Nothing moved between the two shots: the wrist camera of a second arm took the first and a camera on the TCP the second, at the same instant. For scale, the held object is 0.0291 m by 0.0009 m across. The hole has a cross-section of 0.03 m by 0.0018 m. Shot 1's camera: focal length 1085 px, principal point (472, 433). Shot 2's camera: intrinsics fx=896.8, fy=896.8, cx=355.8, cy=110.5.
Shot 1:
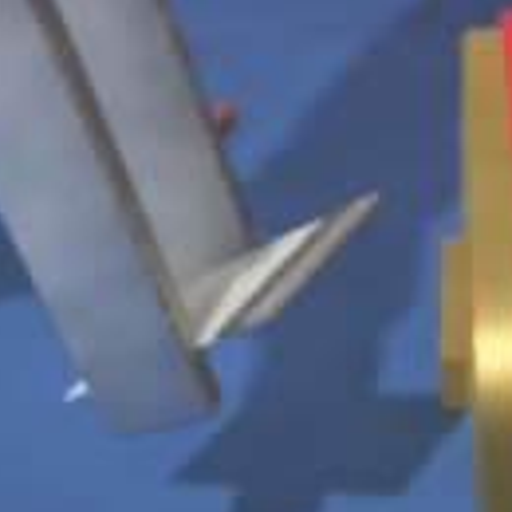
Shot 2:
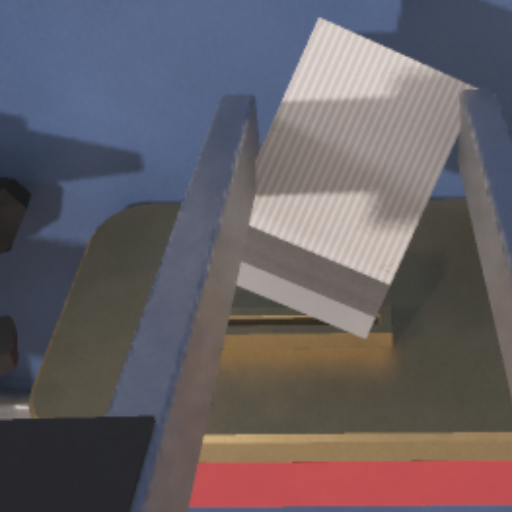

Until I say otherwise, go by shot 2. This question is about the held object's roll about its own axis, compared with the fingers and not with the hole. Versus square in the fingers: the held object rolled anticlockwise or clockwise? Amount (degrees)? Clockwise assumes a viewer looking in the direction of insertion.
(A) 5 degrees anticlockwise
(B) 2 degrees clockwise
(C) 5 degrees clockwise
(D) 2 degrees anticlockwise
A
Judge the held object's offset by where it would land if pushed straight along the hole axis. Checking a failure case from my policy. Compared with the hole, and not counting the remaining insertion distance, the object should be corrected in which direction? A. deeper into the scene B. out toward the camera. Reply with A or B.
A
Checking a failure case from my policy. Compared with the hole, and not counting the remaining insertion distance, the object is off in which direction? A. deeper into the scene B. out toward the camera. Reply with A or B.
B
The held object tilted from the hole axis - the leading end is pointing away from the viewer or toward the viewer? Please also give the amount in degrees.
Toward, 28 degrees
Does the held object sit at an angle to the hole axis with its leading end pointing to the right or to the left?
Left
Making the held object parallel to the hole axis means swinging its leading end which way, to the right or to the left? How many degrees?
Right, 29 degrees
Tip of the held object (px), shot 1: (325, 251)
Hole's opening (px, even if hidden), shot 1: (443, 314)
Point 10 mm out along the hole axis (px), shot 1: (367, 319)
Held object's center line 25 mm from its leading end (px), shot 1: (208, 304)
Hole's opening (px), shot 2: (297, 320)
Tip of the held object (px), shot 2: (286, 305)
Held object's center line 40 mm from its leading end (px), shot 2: (384, 87)
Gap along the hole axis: 14.1 mm
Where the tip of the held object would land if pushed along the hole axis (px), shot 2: (292, 362)
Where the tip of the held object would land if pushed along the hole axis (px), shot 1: (437, 245)
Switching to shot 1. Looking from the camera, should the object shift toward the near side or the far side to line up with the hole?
Far side
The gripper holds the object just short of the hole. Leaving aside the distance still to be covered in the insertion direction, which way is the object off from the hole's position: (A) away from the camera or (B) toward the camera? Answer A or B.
B
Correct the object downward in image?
Yes
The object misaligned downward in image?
No
